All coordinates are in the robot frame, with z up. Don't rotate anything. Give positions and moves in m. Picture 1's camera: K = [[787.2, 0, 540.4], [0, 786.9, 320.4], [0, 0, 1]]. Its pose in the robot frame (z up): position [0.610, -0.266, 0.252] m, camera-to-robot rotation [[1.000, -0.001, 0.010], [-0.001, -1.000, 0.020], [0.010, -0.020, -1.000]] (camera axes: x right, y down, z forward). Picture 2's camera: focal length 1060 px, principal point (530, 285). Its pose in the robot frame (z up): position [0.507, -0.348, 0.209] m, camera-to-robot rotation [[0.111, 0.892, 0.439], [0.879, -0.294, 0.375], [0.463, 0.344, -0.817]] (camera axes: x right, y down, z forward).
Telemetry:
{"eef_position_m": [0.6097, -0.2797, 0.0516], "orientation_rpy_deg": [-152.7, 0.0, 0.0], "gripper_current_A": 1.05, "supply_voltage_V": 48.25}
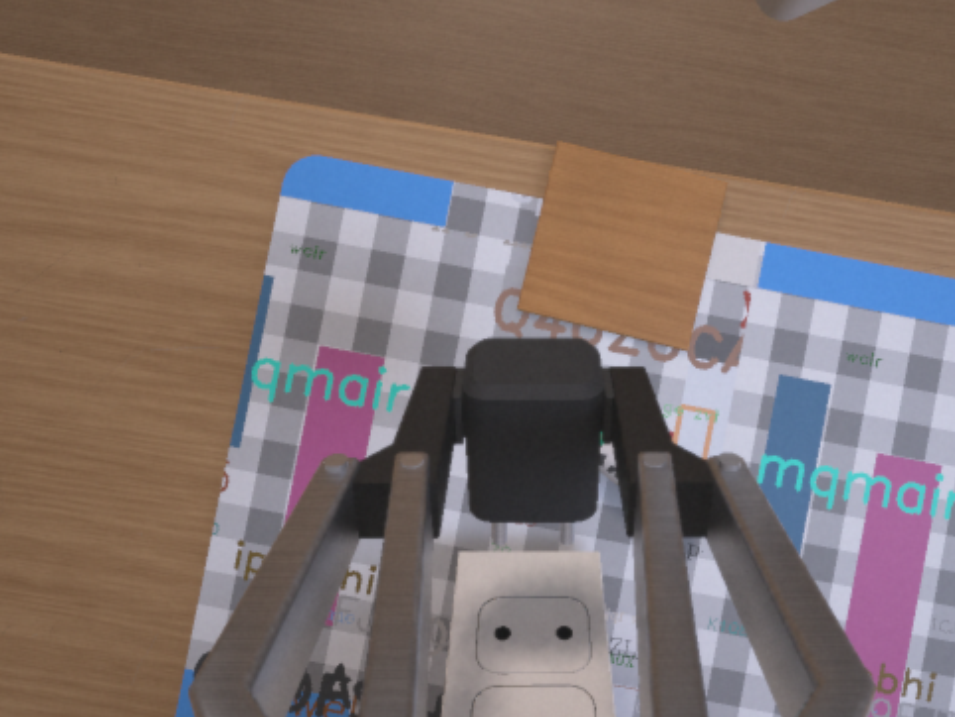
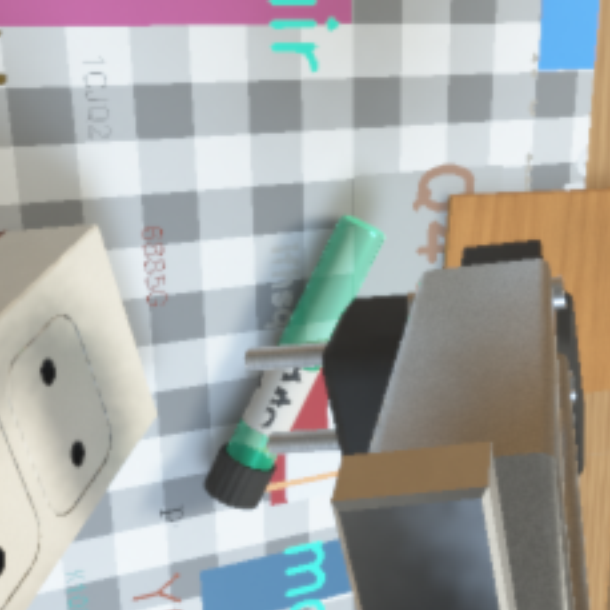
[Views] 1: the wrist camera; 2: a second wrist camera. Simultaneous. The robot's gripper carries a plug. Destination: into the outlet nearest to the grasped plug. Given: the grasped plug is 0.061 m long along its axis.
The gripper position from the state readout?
[0.6097, -0.2797, 0.0516]
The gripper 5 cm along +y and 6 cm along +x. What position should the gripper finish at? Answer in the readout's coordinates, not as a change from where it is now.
[0.6697, -0.2297, 0.0516]
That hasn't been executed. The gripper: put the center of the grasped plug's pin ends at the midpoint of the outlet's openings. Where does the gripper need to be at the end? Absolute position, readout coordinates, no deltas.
[0.6097, -0.3134, 0.0307]
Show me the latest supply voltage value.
48.25 V
